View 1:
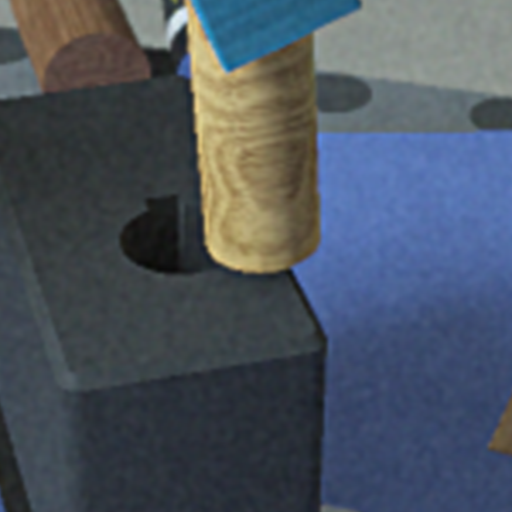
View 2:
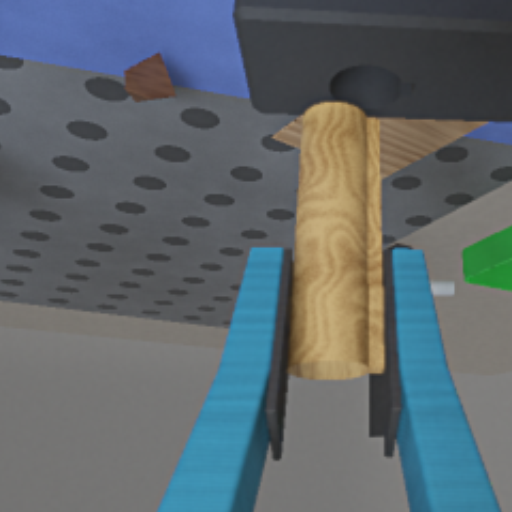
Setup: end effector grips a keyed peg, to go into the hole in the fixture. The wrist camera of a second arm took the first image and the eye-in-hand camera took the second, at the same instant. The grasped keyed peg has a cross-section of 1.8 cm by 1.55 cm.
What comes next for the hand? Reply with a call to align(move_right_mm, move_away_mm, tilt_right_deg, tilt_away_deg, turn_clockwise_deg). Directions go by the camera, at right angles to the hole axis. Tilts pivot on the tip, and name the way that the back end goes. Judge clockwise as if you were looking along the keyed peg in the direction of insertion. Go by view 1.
align(-11.4, 3.9, 4, 1, 0)
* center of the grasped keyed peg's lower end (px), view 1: [264, 237]
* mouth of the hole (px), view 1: [180, 239]
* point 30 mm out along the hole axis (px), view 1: [177, 45]
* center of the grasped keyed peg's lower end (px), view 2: [335, 122]
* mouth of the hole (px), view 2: [366, 88]
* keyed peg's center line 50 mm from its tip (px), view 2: [330, 330]
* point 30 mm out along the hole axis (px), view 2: [366, 209]
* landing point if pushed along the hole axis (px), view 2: [335, 111]
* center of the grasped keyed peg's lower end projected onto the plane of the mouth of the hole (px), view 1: [263, 256]

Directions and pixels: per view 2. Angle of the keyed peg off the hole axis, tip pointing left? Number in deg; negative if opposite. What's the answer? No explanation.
0.2
